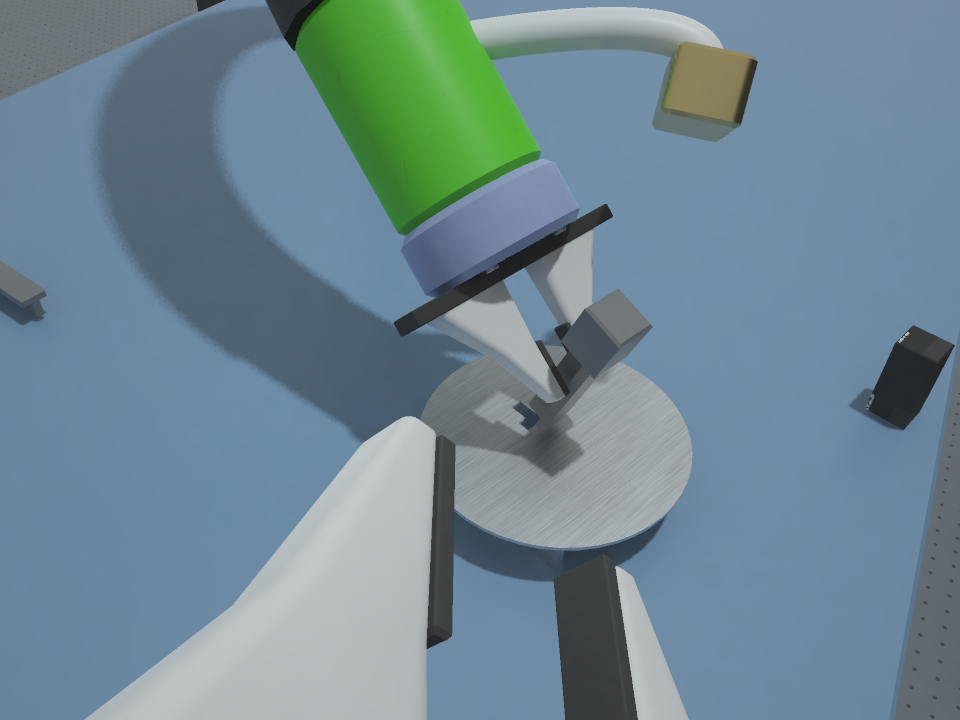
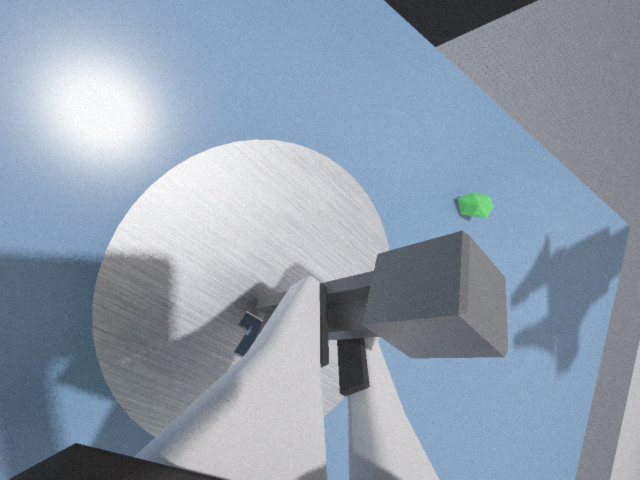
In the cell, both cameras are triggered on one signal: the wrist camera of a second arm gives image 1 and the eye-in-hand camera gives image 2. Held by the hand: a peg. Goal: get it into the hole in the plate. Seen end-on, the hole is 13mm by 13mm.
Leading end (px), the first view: [541, 414]
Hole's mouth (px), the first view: [528, 412]
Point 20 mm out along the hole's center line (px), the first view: [531, 376]
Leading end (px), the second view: [266, 323]
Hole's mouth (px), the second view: [251, 338]
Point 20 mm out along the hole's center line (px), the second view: [277, 361]
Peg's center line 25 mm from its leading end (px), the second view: [318, 316]
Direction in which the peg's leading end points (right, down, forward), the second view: [-0.68, 0.25, 0.69]
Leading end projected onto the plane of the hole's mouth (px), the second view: [261, 319]
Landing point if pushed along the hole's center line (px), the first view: [540, 421]
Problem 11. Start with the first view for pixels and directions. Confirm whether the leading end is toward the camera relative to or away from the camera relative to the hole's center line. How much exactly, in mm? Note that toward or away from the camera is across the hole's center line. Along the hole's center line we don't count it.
4.2 mm toward
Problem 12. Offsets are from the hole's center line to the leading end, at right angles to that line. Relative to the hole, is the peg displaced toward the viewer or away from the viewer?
Toward the viewer
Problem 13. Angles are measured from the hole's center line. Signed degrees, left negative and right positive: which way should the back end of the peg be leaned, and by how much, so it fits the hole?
-18°
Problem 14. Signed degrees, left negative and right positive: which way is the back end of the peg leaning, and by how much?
+18°
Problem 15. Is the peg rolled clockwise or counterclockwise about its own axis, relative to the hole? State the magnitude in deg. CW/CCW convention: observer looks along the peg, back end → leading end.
0°
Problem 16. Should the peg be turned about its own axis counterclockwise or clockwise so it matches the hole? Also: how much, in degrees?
0°
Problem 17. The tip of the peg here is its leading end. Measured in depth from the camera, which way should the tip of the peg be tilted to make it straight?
Toward the camera
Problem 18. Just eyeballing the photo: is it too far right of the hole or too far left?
It's too far right.
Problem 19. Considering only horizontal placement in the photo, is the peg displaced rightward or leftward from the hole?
It's displaced rightward.
